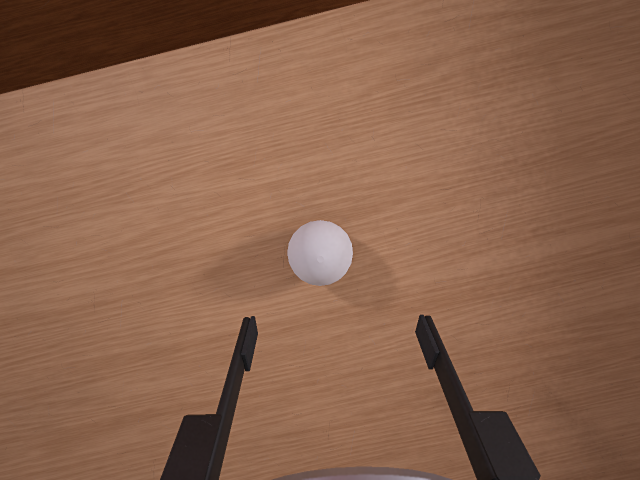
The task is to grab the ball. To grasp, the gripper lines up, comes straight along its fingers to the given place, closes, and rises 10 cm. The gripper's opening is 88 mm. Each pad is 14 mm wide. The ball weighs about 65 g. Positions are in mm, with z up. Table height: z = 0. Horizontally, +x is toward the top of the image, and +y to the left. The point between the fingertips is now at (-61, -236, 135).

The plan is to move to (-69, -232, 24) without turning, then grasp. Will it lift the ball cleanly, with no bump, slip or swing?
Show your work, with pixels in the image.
Open fingertips: (277, 282) and (370, 281)
Their height above the table: 24 mm
Way in: clear.
The fingers overlap it by 13 mm from their tips.
They meet a corner or a slope.
That's too steep for friction to hold.
Answer: No.
